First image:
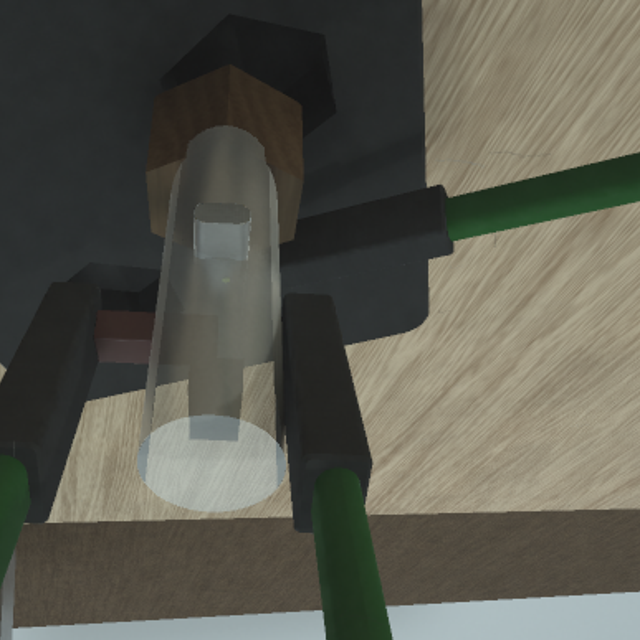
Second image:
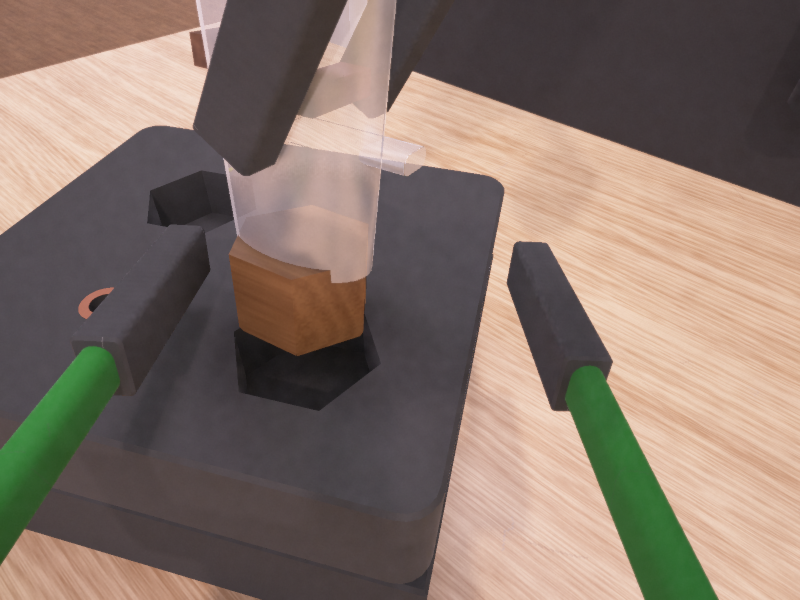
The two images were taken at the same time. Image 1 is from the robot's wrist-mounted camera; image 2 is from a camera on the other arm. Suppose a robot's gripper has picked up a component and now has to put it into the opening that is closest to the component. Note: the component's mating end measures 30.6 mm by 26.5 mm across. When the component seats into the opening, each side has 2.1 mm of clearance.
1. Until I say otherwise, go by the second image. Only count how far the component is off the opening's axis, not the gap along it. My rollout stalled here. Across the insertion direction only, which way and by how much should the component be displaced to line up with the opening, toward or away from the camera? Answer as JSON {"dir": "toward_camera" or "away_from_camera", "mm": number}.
{"dir": "toward_camera", "mm": 5.7}
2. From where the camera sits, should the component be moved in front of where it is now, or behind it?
in front
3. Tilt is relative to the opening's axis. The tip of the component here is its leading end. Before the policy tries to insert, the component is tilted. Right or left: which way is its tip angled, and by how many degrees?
Left, 4 degrees
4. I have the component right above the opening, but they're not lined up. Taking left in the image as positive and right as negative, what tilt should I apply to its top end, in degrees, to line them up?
4°
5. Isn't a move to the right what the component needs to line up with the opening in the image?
No
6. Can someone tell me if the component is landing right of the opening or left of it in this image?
It's landing right of it.
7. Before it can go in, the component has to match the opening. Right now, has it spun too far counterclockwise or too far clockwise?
clockwise
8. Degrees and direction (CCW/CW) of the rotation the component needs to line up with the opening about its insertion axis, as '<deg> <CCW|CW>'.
16 CCW
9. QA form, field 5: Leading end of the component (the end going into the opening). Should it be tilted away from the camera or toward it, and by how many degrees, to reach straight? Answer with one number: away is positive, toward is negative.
7°
